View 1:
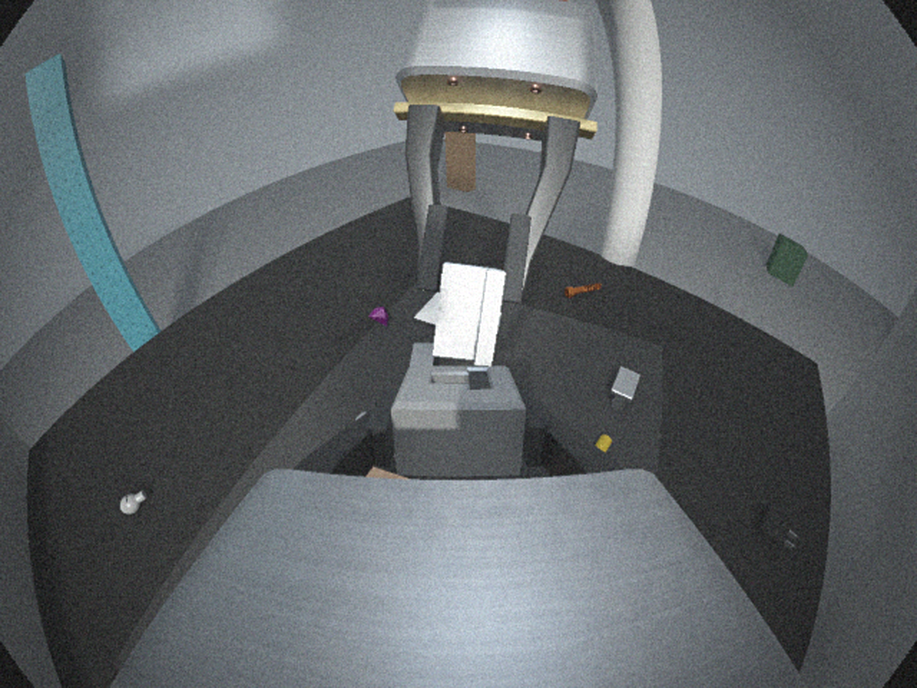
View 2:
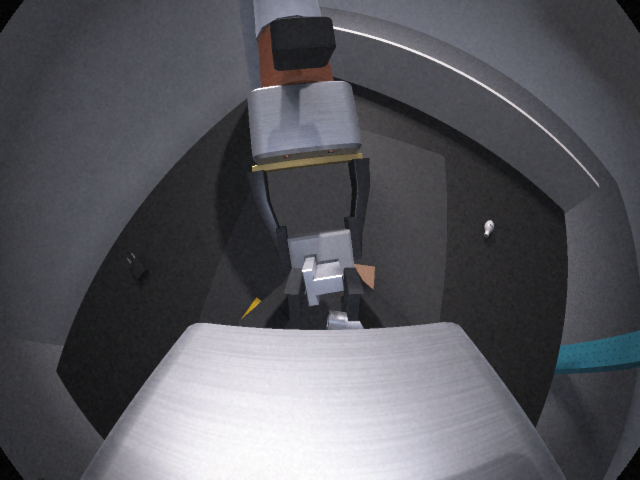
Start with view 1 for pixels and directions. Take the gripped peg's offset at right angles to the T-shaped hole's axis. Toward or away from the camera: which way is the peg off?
Toward the camera

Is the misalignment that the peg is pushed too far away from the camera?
No

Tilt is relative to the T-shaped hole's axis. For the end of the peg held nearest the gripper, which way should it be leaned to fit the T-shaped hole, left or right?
left

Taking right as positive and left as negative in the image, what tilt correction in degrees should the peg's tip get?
7.1°
